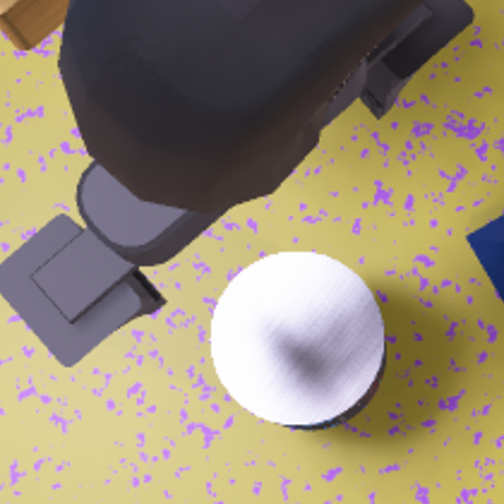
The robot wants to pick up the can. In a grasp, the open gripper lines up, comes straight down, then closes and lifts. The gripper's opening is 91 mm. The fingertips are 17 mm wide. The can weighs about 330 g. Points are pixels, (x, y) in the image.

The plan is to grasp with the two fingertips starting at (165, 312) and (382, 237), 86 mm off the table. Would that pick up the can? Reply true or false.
false
